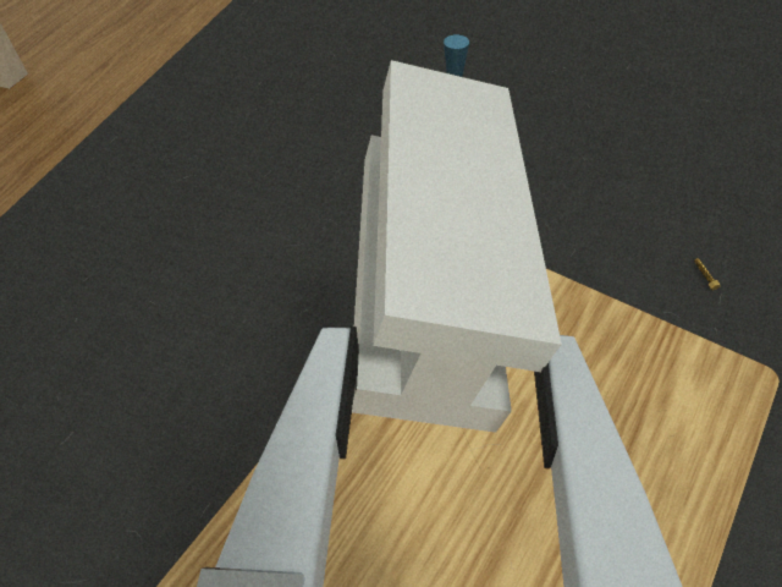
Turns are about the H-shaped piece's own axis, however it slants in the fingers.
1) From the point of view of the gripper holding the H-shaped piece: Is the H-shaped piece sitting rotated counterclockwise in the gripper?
no
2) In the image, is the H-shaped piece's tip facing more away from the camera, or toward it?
away
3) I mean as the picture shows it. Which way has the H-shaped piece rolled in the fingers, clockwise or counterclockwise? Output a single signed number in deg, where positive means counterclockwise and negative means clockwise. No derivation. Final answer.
-16
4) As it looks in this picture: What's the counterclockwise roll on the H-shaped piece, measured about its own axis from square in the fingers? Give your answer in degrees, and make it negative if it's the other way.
-16
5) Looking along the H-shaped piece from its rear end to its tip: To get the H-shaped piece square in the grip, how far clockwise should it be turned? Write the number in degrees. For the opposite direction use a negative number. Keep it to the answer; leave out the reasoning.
-16
